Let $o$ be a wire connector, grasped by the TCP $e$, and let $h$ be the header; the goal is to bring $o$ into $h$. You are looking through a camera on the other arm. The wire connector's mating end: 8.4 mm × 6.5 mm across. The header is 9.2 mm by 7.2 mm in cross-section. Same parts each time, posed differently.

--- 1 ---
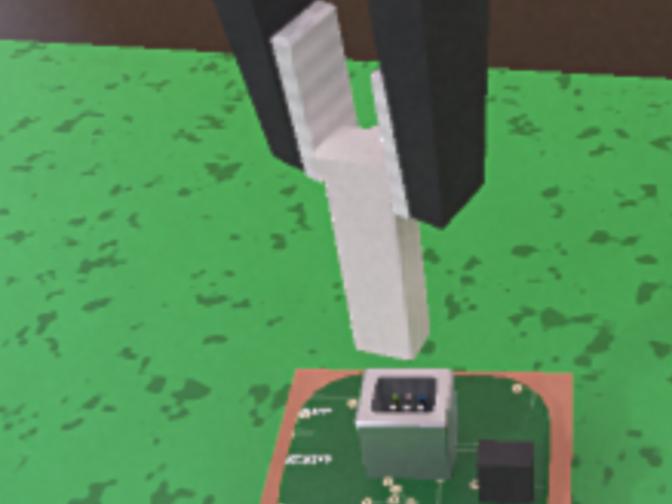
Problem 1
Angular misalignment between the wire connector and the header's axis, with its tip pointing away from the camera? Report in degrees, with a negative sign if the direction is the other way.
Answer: -3
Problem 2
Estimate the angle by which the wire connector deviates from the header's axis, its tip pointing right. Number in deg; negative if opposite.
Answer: -1
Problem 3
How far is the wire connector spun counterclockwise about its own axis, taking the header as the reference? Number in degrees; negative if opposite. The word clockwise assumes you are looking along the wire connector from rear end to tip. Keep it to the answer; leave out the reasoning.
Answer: -15
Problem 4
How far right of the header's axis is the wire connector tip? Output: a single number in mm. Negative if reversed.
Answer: 0
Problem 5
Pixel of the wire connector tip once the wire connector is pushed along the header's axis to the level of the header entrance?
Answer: (403, 402)

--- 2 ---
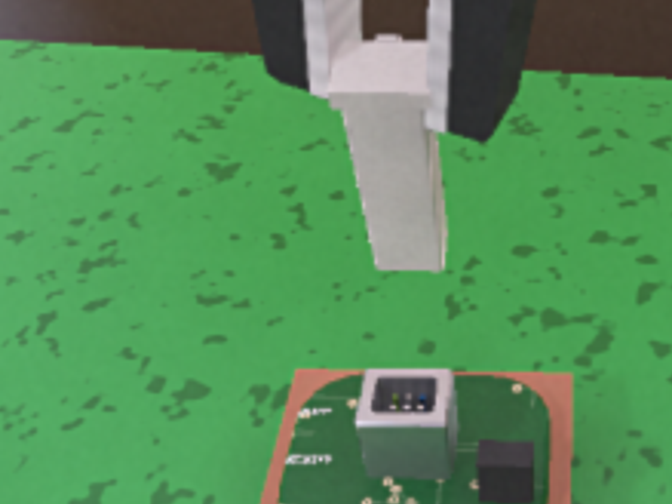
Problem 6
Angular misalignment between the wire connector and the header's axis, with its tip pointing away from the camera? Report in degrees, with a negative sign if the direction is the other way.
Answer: +13
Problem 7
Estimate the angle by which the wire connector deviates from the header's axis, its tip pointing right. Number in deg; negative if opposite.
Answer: +2
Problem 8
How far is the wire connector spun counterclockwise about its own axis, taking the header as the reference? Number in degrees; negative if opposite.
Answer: -1
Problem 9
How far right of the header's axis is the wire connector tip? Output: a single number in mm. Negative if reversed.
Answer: +4
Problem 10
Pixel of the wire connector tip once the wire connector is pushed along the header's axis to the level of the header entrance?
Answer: (429, 386)

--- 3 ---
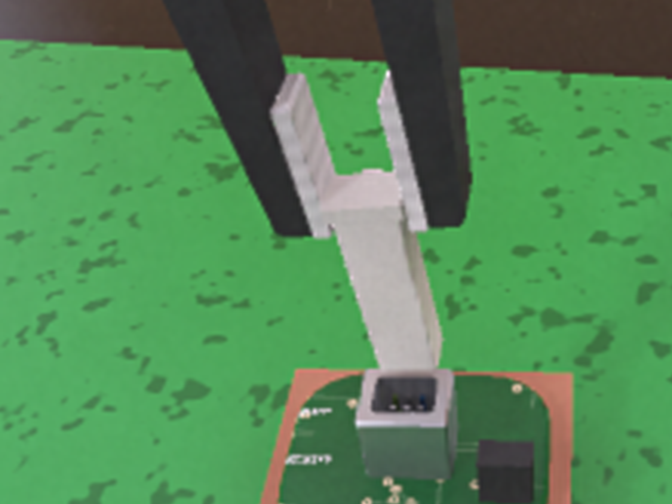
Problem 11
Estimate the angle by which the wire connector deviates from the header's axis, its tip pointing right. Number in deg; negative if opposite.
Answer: +6
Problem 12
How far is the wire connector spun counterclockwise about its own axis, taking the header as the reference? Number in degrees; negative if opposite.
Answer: -2
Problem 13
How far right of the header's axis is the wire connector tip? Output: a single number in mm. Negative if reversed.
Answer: +2
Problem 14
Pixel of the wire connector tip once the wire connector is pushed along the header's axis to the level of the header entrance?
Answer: (414, 371)

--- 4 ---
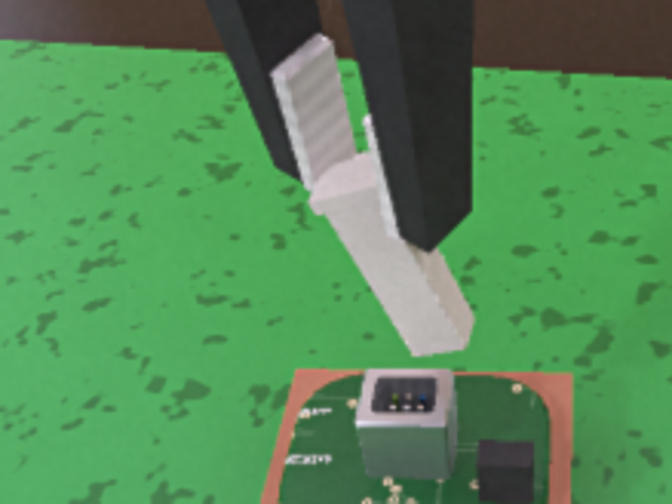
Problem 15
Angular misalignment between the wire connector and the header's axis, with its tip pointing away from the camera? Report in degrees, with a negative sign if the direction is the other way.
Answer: -4
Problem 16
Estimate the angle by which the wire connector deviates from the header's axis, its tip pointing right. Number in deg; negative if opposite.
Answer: +19
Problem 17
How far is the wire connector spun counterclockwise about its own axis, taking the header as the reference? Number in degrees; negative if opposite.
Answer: -8
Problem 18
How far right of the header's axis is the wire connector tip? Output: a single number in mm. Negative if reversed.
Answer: +7
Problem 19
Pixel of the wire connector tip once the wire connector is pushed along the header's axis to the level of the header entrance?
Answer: (447, 370)
